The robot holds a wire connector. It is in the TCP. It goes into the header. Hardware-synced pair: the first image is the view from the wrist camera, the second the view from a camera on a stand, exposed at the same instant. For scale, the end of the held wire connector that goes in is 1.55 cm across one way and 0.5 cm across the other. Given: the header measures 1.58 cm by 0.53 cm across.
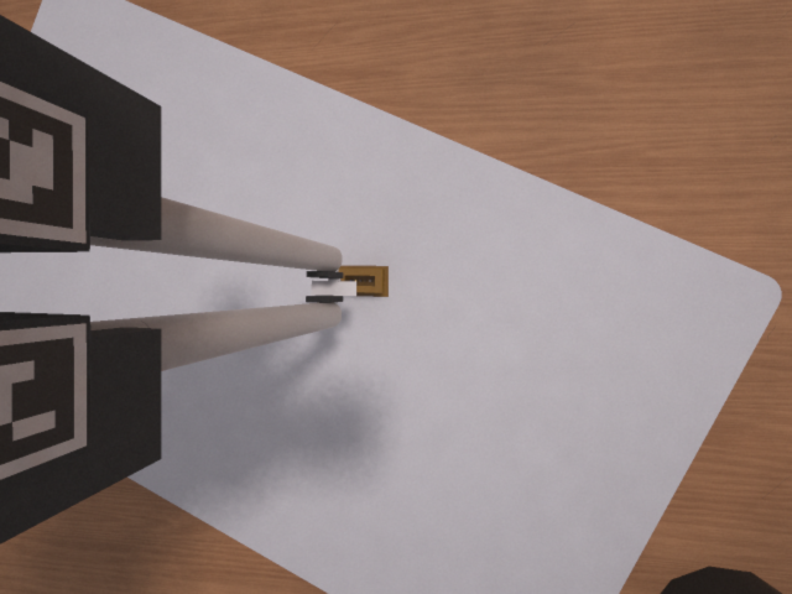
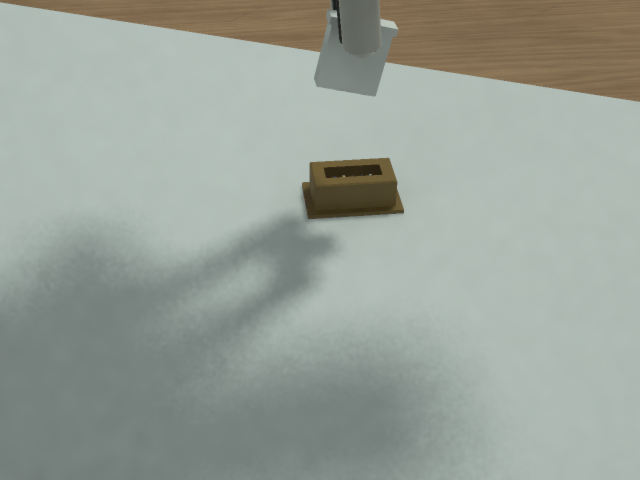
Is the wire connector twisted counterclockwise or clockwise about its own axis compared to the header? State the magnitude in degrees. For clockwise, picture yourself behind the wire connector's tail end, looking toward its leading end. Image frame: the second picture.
0°
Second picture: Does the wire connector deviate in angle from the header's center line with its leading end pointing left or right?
Left
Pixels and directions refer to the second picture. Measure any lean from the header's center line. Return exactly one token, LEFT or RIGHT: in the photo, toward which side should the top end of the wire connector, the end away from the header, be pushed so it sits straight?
LEFT
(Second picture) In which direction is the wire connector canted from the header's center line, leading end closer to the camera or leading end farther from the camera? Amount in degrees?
7° closer
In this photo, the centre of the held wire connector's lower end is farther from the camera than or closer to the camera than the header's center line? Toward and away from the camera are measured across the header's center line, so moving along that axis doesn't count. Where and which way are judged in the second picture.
Closer
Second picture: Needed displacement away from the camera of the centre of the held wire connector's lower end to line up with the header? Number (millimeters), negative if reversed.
6
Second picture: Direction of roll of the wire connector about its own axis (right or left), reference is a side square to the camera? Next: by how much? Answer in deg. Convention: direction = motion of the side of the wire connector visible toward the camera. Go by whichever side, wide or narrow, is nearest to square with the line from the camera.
15° right
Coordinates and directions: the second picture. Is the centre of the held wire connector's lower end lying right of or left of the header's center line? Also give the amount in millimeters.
3 mm left
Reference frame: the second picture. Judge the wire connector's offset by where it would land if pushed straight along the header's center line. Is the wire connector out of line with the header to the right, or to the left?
left
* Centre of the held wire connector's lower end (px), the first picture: (336, 291)
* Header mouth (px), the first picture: (359, 280)
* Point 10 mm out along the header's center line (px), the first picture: (355, 280)
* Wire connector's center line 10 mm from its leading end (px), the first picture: (335, 290)
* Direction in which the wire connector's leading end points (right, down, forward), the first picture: [-0.12, 0.06, 0.99]
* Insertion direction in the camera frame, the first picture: [0.12, -0.02, 0.99]
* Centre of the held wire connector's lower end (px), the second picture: (344, 88)
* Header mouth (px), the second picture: (352, 171)
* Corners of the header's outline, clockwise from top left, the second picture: (323, 167), (379, 164), (382, 174), (325, 178)
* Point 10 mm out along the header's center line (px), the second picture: (354, 140)
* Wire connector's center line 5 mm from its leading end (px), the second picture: (349, 70)
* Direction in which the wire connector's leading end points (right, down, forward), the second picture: [-0.23, 0.83, 0.50]
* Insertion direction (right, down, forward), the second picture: [-0.01, 0.79, 0.61]
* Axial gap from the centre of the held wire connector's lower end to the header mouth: 29 mm
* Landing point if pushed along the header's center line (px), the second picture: (341, 182)
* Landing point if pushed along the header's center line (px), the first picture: (351, 291)
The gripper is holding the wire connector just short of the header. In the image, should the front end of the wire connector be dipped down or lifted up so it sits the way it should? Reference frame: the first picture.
up
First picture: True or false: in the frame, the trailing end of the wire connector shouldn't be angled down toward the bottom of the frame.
False
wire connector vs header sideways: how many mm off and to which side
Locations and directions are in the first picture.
4 mm, left
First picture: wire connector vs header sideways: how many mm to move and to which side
4 mm, right
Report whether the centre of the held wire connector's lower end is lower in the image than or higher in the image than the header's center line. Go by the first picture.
Lower
